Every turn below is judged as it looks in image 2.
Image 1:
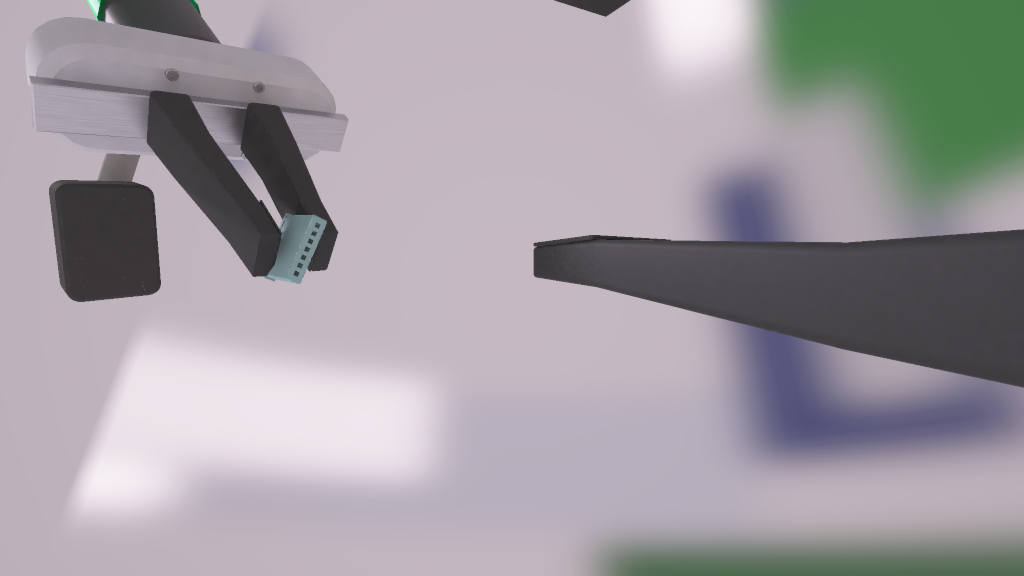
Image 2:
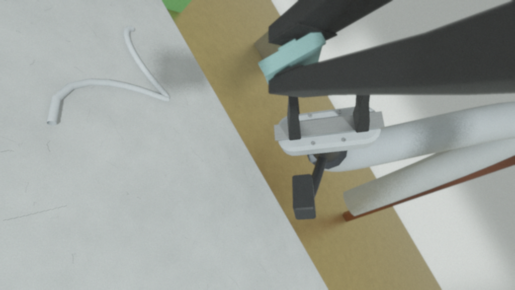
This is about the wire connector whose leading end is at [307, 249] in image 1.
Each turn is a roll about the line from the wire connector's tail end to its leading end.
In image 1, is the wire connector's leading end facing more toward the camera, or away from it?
toward
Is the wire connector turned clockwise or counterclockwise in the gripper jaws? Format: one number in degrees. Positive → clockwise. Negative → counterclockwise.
-28
